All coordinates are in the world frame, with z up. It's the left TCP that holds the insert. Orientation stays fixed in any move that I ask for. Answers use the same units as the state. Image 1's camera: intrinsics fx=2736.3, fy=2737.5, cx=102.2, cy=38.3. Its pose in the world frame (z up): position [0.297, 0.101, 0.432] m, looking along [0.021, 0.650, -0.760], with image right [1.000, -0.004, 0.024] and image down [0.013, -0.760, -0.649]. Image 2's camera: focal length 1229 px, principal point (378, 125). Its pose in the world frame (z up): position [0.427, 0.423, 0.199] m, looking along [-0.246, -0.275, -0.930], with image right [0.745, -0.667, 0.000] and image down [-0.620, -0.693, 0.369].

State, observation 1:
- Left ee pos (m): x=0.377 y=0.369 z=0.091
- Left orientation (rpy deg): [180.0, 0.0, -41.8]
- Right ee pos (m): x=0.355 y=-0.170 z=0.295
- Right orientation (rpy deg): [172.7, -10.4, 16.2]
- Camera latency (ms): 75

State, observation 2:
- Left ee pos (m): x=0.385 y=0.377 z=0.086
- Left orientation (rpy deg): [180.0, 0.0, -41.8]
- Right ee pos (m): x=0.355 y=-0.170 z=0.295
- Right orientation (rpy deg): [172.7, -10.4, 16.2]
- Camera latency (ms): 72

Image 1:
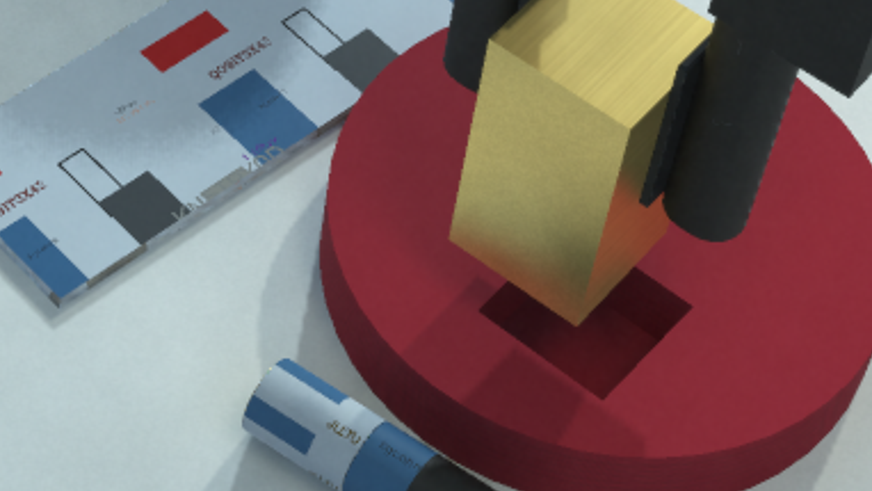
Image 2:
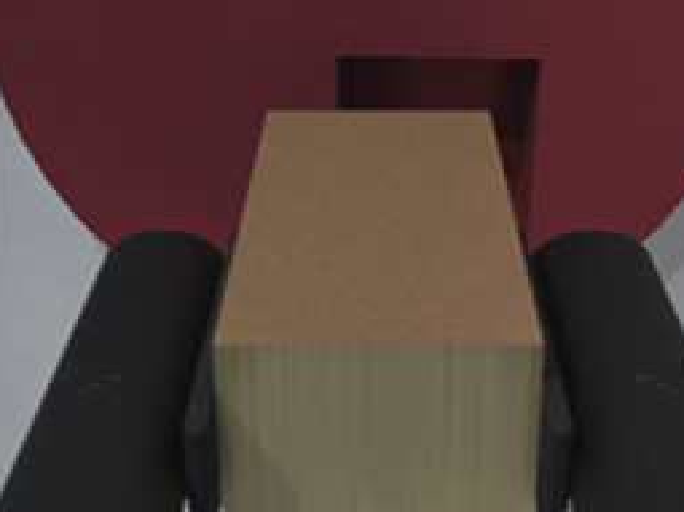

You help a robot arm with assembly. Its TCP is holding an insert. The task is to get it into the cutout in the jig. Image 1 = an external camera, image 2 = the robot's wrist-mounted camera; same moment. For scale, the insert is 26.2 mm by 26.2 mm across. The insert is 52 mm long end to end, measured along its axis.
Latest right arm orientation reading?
[172.7, -10.4, 16.2]
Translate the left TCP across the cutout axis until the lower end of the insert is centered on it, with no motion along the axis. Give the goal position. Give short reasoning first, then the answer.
Now at x=0.385 y=0.377 z=0.086
Move by x=0.007 y=-0.004 z=0.000
x: 0.385 + 0.007 = 0.392
y: 0.377 - 0.004 = 0.373
z: 0.086 + 0.000 = 0.086
So: x=0.392 y=0.373 z=0.086
